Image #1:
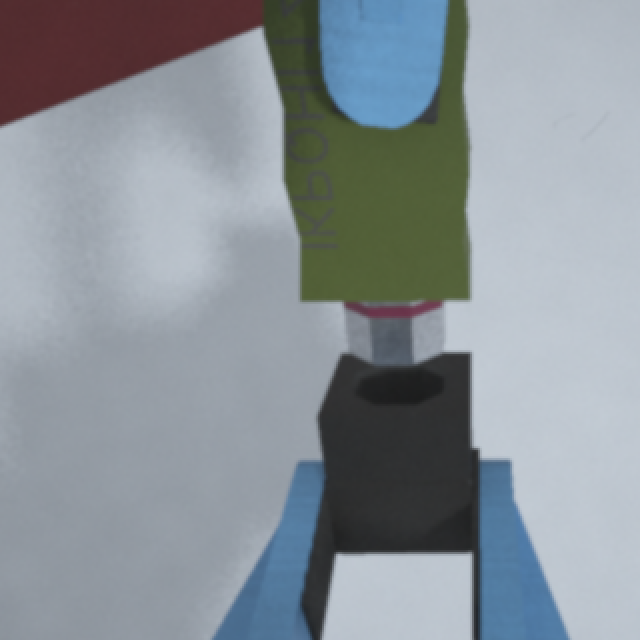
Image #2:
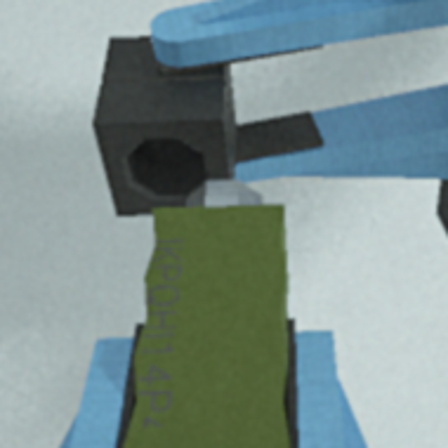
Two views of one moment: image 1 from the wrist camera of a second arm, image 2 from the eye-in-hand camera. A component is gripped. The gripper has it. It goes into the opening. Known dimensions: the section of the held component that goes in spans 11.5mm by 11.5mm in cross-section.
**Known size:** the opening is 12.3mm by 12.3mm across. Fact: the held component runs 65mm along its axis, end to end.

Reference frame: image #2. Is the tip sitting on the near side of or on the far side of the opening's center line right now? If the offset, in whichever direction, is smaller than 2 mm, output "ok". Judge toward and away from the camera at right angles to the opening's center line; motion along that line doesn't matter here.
near side
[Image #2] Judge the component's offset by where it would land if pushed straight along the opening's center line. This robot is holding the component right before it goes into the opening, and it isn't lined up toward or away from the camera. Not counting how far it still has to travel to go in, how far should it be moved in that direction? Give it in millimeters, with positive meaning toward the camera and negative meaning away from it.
-2.9 mm
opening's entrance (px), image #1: [400, 381]
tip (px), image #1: [398, 345]
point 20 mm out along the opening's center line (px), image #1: [391, 242]
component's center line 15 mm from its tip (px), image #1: [390, 223]
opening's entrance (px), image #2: [166, 170]
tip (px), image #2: [226, 206]
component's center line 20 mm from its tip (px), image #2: [222, 308]
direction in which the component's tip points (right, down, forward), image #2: [-0.03, -0.76, 0.64]
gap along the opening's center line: 10.0 mm
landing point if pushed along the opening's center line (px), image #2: [228, 162]
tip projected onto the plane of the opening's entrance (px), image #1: [402, 416]
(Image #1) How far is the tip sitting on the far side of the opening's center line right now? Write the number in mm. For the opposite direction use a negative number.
-10.1
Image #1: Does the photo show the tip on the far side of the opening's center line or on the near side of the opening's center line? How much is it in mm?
10.1 mm to the near side
